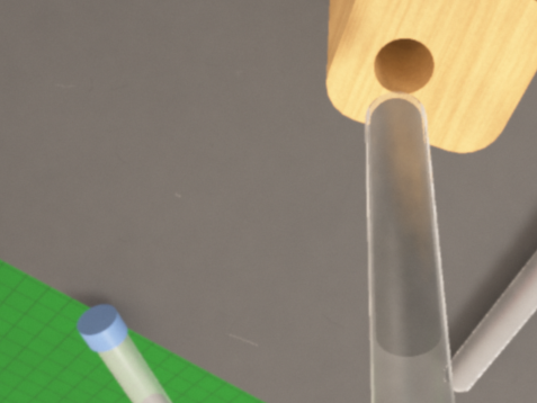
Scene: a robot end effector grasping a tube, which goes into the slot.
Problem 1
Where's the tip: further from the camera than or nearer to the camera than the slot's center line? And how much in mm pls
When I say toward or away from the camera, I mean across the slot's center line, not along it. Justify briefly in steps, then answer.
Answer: Tip at (395, 116), slot at (404, 66)
Gap along the axis ≈ 18.5 mm
Pushed straight in, it lands at (393, 63)
Its miss has a component of 4.4 px nearer to the camera
Scale that way ≈ 4.58 px/mm
Offset = 4.4 / 4.58 = 1.0 mm
=> Nearer, 1.0 mm
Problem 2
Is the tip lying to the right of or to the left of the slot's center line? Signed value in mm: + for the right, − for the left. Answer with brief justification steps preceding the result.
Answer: Tip at (395, 116), slot at (404, 66)
Gap along the axis ≈ 18.5 mm
Pushed straight in, it lands at (393, 63)
Its miss has a component of 10.6 px to the left
Scale that way ≈ 4.97 px/mm
Offset = 10.6 / 4.97 = 2.1 mm
=> -2.1
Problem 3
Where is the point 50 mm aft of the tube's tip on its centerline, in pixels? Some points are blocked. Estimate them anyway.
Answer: (407, 304)
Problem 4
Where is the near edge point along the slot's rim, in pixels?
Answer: (402, 38)
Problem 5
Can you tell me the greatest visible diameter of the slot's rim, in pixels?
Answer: 61 px
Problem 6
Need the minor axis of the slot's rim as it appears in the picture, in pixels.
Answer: 56 px
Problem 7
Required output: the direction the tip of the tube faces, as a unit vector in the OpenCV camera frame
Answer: [-0.02, -0.78, 0.62]
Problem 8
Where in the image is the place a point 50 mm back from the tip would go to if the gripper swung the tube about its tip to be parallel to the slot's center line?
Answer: (404, 305)
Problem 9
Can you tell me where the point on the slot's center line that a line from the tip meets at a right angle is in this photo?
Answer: (407, 120)
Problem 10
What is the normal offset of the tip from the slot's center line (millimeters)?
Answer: 2.3 mm
